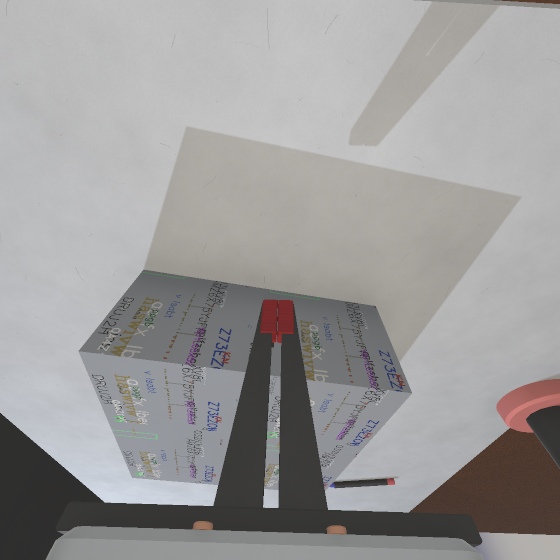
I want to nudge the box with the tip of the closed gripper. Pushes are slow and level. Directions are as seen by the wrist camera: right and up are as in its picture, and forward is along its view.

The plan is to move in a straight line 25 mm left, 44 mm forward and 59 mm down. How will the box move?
It slides along with almost no turn.

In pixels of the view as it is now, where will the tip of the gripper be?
[245, 377]
